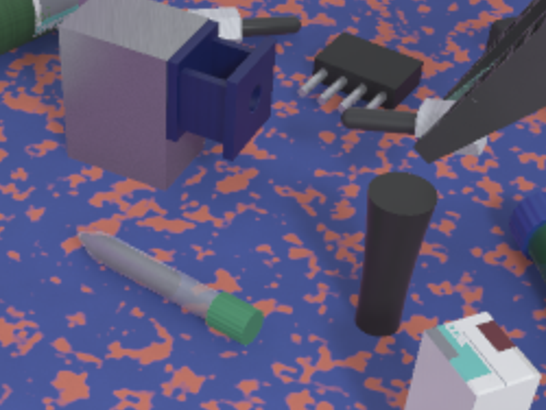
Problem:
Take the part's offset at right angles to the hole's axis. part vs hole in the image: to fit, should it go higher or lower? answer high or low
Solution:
low

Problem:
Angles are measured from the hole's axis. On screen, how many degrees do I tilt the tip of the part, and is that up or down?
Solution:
11.5°, up
